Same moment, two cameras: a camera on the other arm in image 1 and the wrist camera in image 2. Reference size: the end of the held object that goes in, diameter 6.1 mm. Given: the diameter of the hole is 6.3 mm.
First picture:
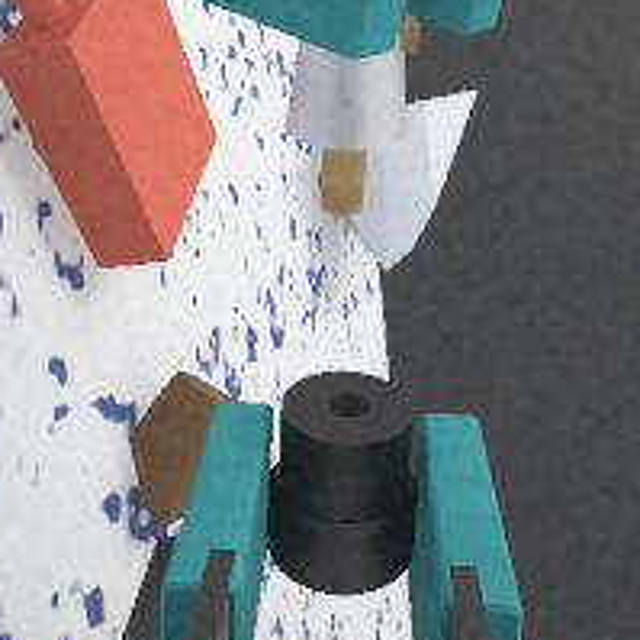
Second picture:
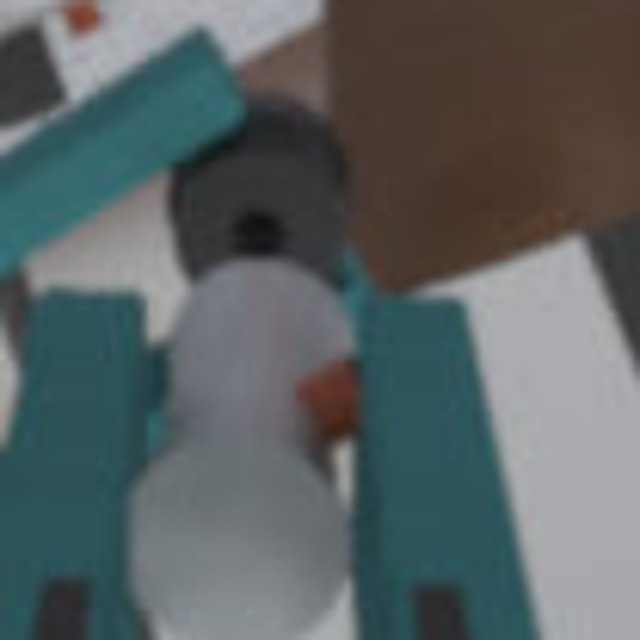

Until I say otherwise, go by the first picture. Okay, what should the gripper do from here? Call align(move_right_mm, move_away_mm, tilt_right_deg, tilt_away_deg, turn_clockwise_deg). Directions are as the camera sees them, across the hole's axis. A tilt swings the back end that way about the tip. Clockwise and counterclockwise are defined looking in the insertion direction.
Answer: align(2.2, -2.5, -1, 4, 0)

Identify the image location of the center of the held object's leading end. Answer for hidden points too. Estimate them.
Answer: [341, 207]

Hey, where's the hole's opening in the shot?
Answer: [347, 405]

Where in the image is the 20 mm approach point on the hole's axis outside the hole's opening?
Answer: [354, 276]

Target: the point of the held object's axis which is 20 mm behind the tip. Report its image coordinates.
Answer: [350, 63]

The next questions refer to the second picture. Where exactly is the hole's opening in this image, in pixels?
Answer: [258, 237]

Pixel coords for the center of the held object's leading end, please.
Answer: [267, 299]

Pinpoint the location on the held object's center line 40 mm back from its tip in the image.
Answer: [239, 514]

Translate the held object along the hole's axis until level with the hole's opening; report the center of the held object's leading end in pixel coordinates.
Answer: [267, 208]

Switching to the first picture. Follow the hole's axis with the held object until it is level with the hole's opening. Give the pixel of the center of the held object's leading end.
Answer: [332, 394]

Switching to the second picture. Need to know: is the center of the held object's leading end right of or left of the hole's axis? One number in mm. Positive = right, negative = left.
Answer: 1
